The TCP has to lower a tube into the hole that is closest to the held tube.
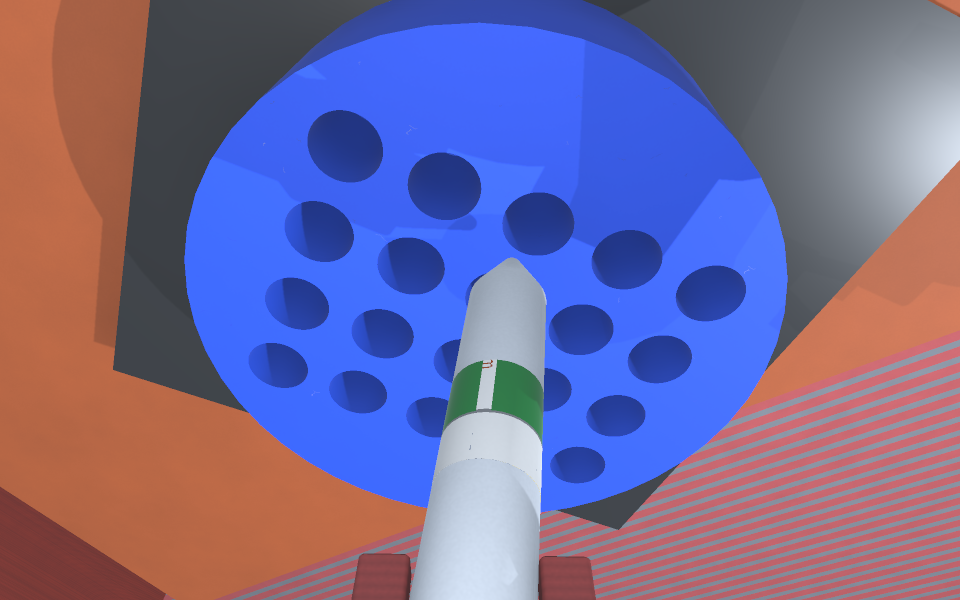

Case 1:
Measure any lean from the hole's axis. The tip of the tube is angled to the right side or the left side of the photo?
It is angled to the right side.
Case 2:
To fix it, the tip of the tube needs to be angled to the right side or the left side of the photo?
It needs to be angled to the left side.
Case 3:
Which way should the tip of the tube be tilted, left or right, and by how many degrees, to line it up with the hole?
Left, 2.4 degrees
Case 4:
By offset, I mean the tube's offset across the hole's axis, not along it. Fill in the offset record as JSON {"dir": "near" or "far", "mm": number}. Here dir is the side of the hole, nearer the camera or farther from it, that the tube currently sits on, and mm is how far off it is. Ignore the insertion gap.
{"dir": "far", "mm": 6.2}
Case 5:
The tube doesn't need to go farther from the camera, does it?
No, it doesn't.
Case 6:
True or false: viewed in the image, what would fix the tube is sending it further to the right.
True
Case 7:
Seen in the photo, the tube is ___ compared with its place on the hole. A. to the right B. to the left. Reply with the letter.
B
